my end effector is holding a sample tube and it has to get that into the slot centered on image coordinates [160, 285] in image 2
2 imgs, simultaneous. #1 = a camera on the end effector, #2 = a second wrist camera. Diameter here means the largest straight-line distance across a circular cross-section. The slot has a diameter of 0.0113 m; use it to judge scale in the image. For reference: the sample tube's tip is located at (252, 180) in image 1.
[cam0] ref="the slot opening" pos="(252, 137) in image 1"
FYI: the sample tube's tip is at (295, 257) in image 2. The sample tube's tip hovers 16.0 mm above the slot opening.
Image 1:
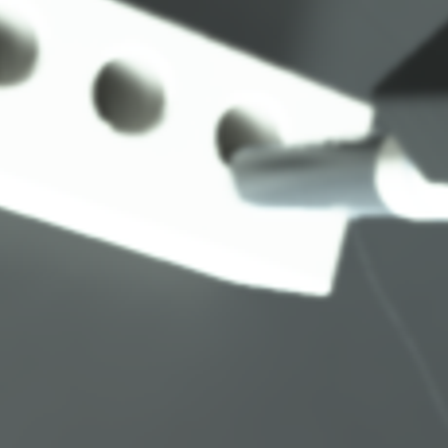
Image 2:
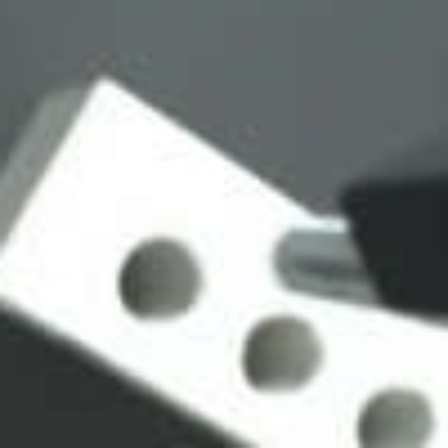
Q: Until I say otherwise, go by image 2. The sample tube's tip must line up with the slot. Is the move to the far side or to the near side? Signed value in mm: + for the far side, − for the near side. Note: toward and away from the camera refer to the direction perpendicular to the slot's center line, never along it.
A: -9.1
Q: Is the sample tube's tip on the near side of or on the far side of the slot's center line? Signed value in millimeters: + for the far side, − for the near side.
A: 9.1
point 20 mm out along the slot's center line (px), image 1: (330, 127)
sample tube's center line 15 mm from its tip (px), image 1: (324, 176)
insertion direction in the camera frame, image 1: [-0.38, 0.08, 0.92]
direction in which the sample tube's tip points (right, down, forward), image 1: [-0.43, 0.09, 0.90]
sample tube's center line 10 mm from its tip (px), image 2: (335, 263)
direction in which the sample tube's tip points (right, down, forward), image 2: [-0.21, -0.07, 0.98]
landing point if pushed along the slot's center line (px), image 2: (237, 248)
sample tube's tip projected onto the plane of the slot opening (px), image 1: (196, 183)
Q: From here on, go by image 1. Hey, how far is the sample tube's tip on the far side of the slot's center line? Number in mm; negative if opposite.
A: -9.4
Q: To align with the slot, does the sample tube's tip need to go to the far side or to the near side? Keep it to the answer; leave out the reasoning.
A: far side
